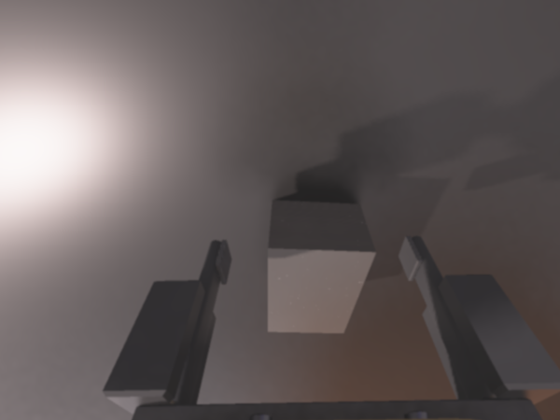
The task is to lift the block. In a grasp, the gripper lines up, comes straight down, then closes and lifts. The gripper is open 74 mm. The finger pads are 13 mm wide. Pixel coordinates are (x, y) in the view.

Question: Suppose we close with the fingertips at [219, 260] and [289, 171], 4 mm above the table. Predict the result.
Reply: It slips out as the fingers close.
